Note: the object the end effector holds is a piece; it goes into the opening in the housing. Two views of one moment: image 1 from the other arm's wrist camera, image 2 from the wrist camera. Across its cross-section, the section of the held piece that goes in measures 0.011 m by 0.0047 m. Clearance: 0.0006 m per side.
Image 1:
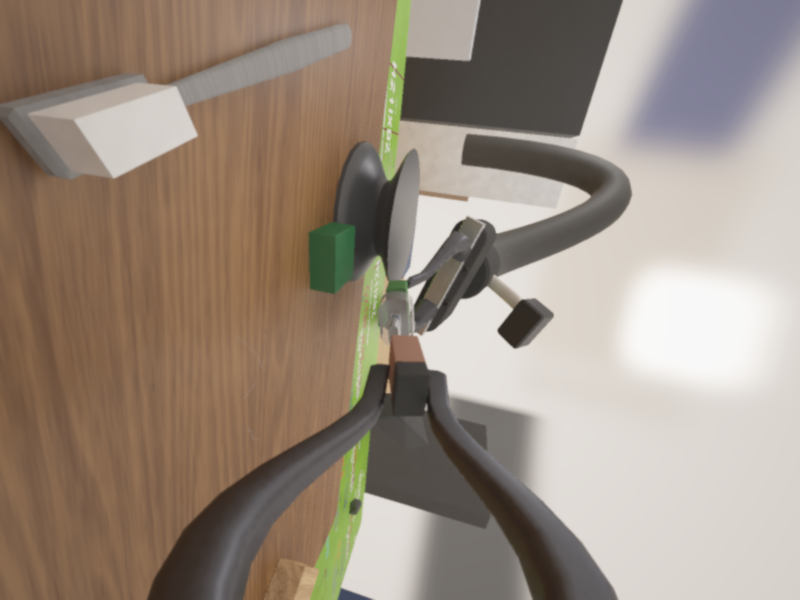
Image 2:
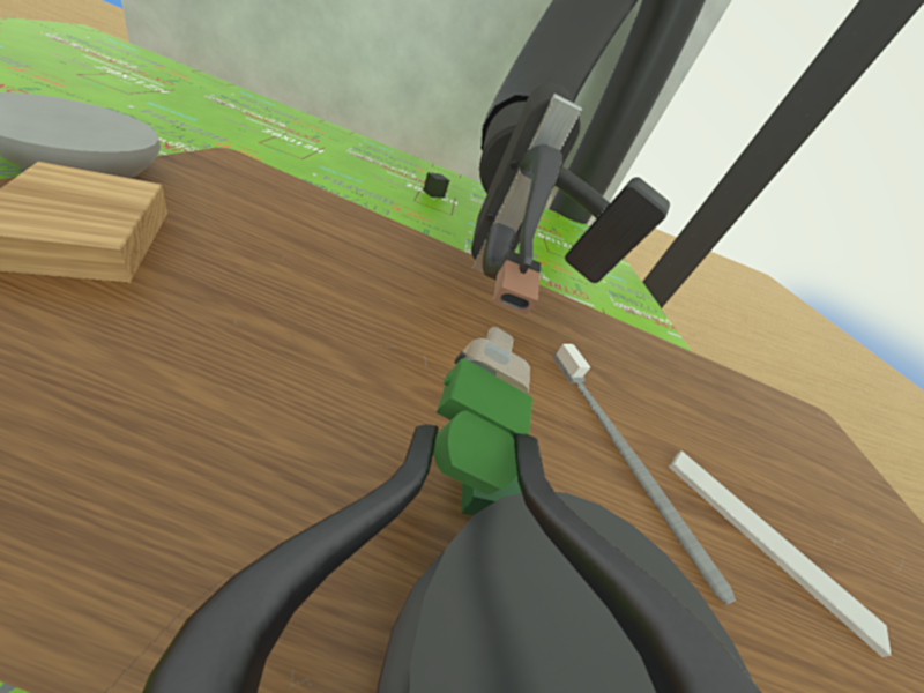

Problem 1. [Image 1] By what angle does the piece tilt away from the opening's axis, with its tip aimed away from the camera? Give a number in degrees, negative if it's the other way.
-8

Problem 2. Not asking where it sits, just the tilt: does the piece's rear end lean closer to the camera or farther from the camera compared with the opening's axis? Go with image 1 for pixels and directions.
farther

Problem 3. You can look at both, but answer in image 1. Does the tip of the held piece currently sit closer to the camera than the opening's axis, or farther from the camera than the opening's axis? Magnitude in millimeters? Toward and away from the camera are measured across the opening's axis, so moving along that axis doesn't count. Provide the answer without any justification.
2.7 mm farther

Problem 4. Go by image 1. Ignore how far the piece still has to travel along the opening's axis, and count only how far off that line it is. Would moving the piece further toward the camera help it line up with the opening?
Yes

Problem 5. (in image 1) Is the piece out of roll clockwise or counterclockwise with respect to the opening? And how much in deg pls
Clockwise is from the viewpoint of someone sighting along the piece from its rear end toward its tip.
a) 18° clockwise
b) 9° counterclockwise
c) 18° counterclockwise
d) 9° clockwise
d

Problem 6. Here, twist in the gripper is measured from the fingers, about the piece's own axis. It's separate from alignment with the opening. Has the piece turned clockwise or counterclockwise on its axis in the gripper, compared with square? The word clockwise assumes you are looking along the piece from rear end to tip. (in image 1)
clockwise

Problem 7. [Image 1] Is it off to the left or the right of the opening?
left

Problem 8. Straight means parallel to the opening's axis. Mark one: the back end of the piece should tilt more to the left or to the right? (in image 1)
left
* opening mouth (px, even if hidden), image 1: [402, 354]
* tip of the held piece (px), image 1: [393, 336]
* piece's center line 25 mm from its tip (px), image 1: [397, 316]
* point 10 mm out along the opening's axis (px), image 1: [399, 340]
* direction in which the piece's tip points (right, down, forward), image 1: [-0.06, 0.31, -0.95]
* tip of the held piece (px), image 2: [501, 334]
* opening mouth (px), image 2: [514, 301]
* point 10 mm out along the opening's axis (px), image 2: [512, 319]
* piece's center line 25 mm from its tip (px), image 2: [491, 381]
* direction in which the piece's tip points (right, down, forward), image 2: [0.21, -0.68, 0.70]
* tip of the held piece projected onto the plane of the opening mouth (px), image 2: [506, 301]
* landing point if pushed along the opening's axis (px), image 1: [397, 360]
